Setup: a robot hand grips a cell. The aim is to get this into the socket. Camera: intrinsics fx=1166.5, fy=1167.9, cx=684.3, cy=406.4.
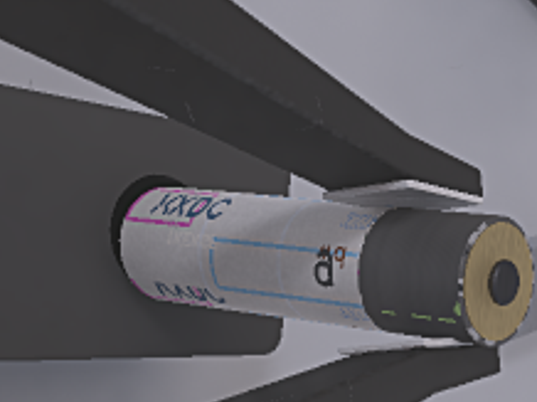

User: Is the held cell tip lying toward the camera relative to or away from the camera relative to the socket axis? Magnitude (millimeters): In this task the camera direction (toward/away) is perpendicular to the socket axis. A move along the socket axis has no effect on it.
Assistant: Toward, 2 mm

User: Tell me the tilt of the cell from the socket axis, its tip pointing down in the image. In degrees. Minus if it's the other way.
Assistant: -1

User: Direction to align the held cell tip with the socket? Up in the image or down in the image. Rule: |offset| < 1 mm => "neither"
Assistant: Up

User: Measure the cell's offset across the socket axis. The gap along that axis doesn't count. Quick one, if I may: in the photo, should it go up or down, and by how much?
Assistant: Up, 2 mm

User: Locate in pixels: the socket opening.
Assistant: (160, 233)

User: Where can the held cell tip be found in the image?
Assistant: (167, 243)

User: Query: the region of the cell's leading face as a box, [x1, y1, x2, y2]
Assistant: [118, 186, 211, 299]

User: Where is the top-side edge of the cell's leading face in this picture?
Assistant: (170, 187)

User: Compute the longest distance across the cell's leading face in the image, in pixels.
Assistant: 113 px

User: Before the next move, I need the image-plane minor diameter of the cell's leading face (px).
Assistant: 93 px

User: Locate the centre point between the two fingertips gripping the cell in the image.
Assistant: (451, 275)

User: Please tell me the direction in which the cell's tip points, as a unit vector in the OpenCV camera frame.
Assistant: [-0.90, -0.14, 0.42]

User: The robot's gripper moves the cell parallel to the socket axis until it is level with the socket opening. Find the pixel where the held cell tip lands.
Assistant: (151, 242)
